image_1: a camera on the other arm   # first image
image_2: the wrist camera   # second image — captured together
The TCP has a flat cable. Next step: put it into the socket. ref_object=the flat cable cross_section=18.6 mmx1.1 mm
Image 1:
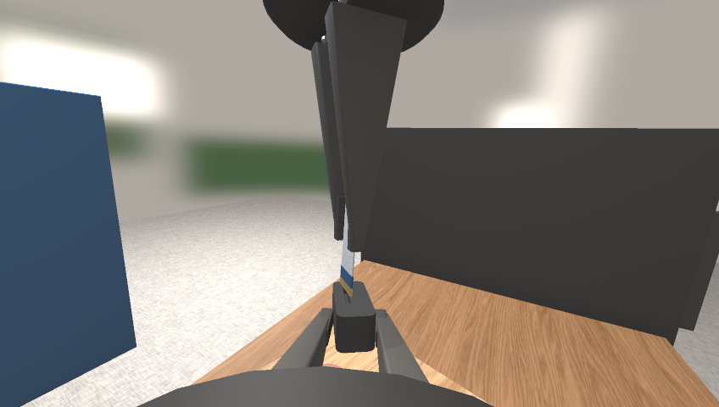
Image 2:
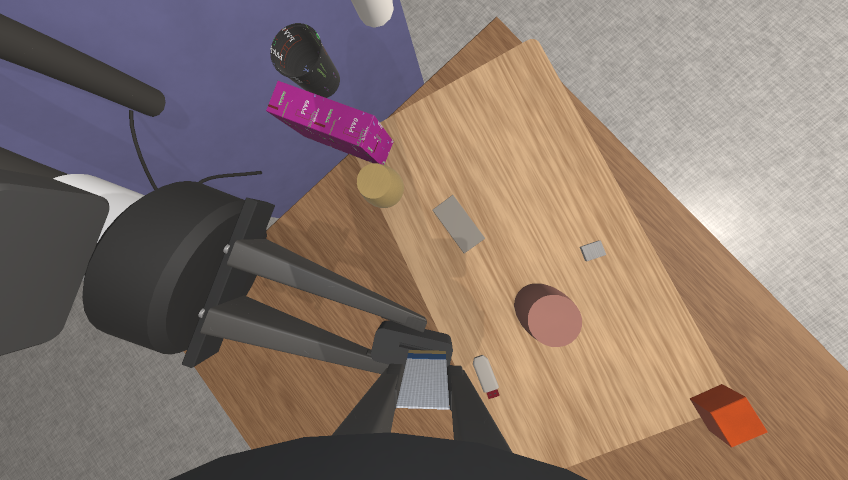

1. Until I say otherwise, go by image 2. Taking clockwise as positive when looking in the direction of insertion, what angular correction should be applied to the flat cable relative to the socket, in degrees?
12°
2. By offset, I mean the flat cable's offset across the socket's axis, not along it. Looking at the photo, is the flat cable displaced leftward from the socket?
No
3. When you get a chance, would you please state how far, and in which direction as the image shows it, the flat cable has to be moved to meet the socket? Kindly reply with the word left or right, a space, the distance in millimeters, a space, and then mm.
left 4.8 mm
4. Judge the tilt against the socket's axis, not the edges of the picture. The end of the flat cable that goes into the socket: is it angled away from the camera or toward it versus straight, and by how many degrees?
Toward the camera, 3°
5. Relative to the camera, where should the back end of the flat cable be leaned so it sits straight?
Toward the camera
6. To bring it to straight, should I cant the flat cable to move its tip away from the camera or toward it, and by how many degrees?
Tip away from the camera, 3°
